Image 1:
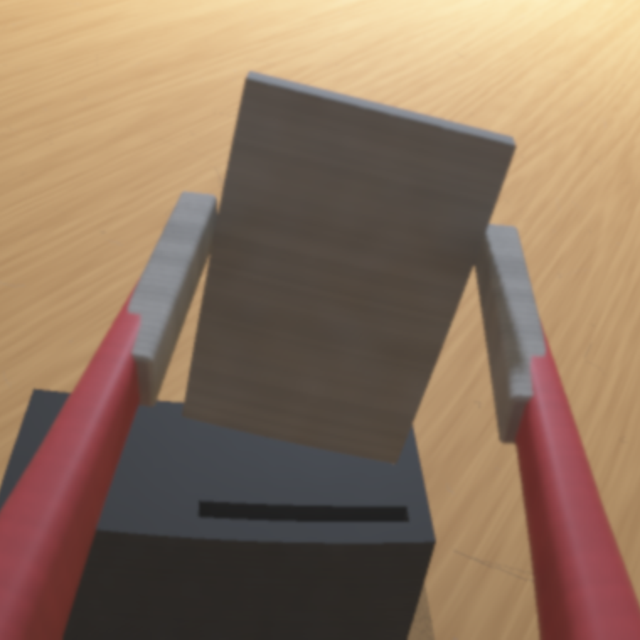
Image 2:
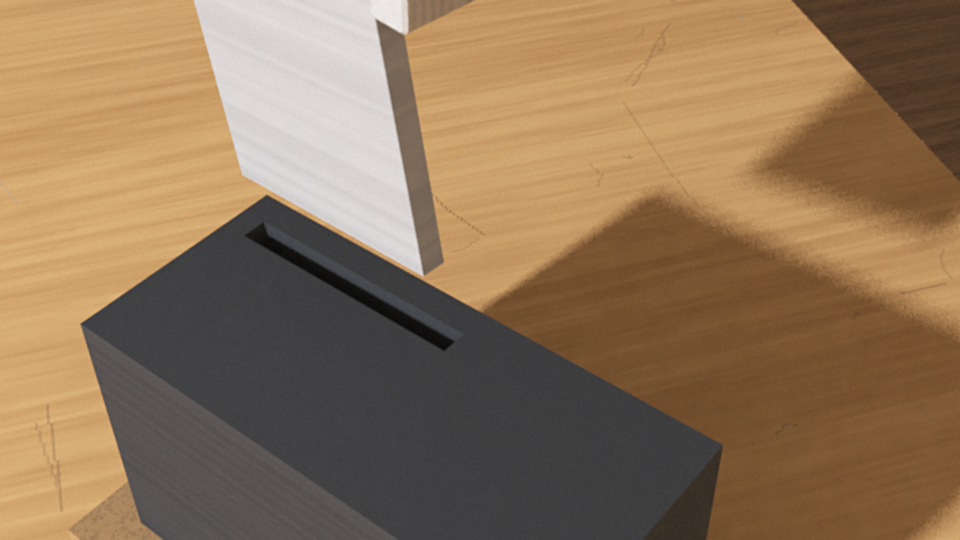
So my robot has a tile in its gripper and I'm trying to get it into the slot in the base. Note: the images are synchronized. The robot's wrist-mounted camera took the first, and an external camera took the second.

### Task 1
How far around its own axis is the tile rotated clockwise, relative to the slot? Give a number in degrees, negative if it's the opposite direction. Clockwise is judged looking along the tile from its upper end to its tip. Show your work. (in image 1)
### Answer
Across its tip, its midline runs from (183,410) to (396,457)
Matched to the slot, that would run from (181,419) to (395,448)
So it's rolled about 7° clockwise
=> 7
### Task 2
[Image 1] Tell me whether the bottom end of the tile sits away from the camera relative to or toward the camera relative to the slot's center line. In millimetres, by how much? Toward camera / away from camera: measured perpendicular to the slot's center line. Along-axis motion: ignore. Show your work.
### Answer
Image 1: tip at (290,436), slot at (304,513)
Image 2: tip at (336,216), slot at (349,282)
Let g be the gap along the axis, d the offset away from image 1's camera, and s the offset to the right in image 1
s ≈ -4.3 mm
In image 1 it looks 15.7 mm out along the axis: 0.63 g + 0.77 d + 0.01 s = 15.7
In image 2 it looks 10.3 mm out along the axis: 0.74 g - 0.41 d + 0.53 s = 10.3
Solving: g = 19.5 mm, d = 4.5 mm
=> Away, 4.5 mm
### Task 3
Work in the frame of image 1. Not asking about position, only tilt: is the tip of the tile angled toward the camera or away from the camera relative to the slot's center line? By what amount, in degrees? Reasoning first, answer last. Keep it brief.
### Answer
If it were straight, the tile would be seen about 45° from end-on
It's seen about 46° from end-on
Its upper end leans 46 - 45 = 1° away from the camera, so its tip points toward the camera
=> Toward, 1°
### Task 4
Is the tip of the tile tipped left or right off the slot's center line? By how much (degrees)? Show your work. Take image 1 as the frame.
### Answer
Tip at (290,436)
50 mm back along its center line: (347,232)
If it were straight, that would be at (307,228)
The difference has a component of 40.5 px right
At about 5.84 px/mm, that's 40.5 / 5.84 = 6.9 mm
Its upper end leans asin(6.9 / 50) = 8° that way, so its tip points left
=> Left, 8°
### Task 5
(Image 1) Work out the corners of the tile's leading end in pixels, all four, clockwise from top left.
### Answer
(185,404), (396,451), (396,464), (181,417)
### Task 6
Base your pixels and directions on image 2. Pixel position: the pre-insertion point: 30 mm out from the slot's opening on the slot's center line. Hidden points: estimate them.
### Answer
(333,138)
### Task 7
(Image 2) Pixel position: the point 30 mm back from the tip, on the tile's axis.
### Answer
(296,42)
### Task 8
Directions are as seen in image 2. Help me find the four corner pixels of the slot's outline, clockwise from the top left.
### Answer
(243,235), (263,221), (463,334), (444,351)
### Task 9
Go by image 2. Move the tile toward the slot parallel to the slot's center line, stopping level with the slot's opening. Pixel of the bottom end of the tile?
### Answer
(347,308)
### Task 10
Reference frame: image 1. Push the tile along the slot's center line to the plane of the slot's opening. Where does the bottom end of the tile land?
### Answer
(285,496)
